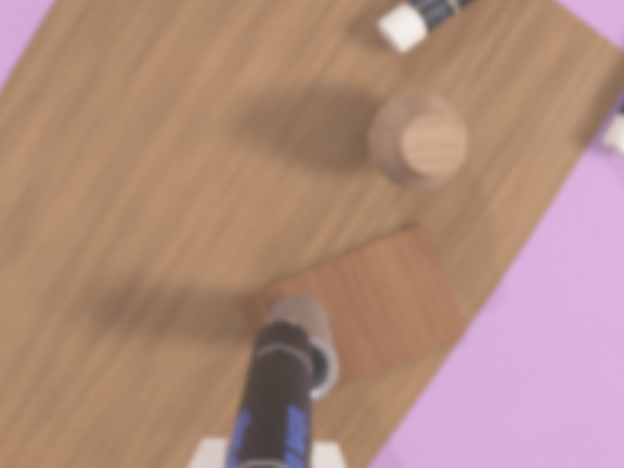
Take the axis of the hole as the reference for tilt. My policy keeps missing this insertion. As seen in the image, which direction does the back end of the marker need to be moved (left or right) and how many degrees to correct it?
Right, 2.5 degrees
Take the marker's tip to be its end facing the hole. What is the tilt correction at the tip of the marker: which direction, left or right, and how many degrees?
Left, 2.5°
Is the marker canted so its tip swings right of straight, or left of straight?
Right
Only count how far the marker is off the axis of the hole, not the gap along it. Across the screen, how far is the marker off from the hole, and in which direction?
3 mm to the left
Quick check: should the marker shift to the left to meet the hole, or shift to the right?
It should shift to the right.
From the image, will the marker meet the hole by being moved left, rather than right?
No
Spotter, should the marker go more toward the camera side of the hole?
No
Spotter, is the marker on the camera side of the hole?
Yes
